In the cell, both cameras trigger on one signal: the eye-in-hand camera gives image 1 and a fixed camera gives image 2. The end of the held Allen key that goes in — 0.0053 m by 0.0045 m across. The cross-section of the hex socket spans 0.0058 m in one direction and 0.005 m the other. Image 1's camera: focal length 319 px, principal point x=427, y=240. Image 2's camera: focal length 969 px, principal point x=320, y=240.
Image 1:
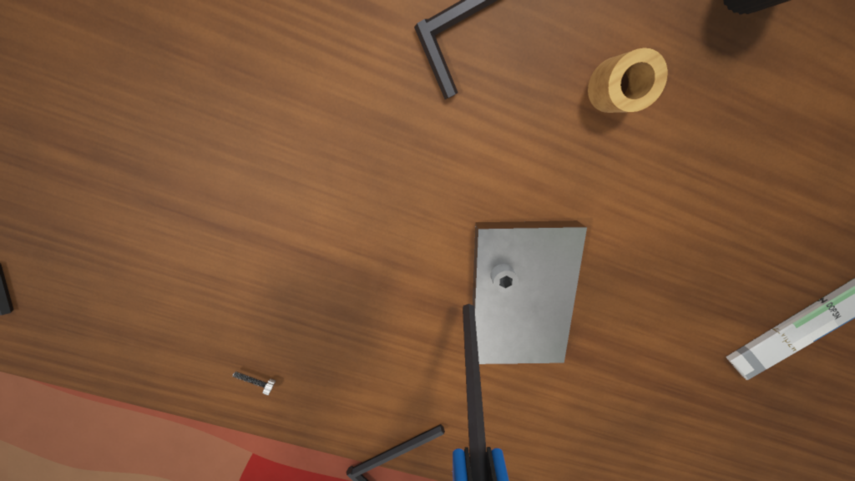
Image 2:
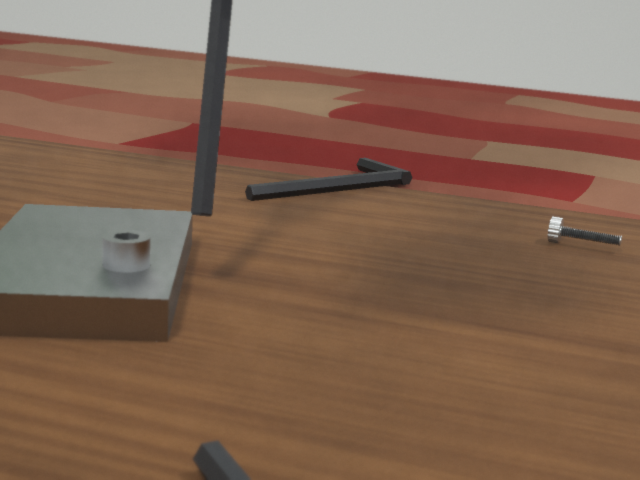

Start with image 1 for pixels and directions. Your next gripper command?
Tilt the held Allen key's rear end 9° right and 18° closer to the camera, pivoting on its tip. Move the held Allen key 0.0172 m right and 0.0043 m closer to the camera. Then push it straight in.
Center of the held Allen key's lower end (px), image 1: x=468, y=307
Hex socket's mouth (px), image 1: x=506, y=282
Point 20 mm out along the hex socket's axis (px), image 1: x=519, y=310
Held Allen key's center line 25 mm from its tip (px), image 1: x=472, y=367
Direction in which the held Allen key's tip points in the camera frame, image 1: [0.04, -0.65, 0.76]
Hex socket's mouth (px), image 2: x=126, y=236
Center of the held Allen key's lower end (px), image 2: x=201, y=215
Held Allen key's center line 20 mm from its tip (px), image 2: x=210, y=124
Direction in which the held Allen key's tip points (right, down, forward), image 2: [-0.09, 0.99, -0.07]
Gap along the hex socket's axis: 0.0027 m
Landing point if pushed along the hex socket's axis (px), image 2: x=201, y=227
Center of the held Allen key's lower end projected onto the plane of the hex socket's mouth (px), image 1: x=467, y=303
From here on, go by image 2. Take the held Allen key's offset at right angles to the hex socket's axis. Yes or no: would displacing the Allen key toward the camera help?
Yes
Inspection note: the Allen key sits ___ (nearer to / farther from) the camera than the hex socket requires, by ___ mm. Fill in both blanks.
Farther from, 8.2 mm
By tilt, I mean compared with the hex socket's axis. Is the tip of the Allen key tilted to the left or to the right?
The tip is tilted to the left.
